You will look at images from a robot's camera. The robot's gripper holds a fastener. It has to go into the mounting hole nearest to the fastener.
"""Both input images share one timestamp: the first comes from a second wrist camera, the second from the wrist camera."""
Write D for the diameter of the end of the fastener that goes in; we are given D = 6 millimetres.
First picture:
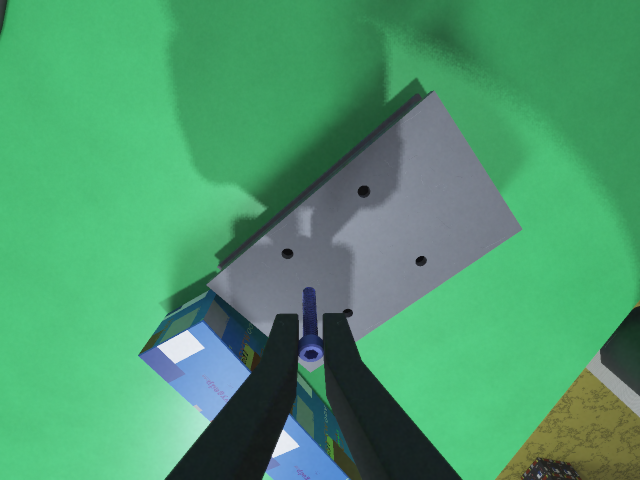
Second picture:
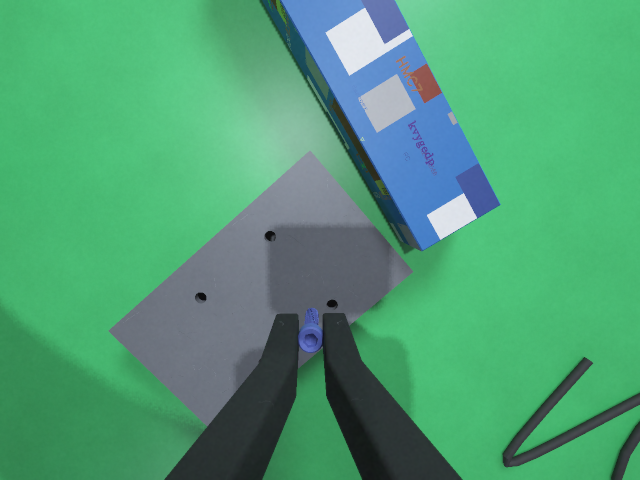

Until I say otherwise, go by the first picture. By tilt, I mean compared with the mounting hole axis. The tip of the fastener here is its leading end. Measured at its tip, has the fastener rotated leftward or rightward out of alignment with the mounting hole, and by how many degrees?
Leftward, 2°
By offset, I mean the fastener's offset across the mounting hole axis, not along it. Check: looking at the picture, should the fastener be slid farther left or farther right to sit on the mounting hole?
Farther left
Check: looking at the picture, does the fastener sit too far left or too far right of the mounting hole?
Too far right
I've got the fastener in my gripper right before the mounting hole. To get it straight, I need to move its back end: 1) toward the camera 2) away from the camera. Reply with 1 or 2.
1
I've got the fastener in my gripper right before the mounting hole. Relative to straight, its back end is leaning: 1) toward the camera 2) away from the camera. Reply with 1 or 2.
2
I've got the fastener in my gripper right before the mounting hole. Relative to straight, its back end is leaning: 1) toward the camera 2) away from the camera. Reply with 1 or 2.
2
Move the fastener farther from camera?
No
